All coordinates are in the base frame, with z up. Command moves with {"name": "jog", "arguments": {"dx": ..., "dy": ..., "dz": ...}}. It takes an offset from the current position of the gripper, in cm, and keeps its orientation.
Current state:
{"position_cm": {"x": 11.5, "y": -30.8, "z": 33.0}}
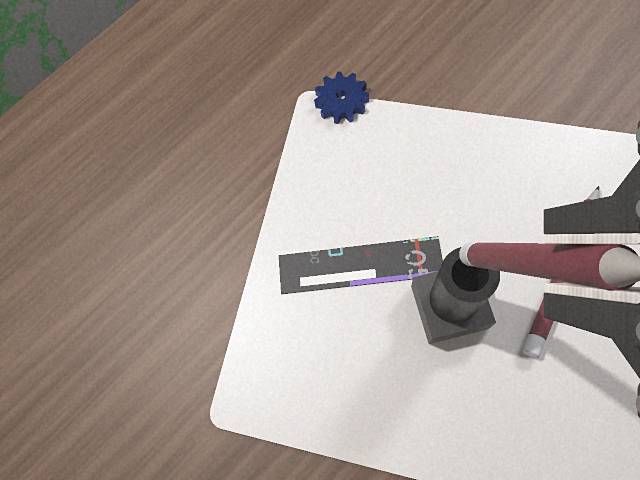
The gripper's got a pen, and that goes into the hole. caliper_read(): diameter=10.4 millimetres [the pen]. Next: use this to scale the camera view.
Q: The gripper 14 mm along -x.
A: {"name": "jog", "arguments": {"dx": -1.4, "dy": 0.0, "dz": 0.0}}
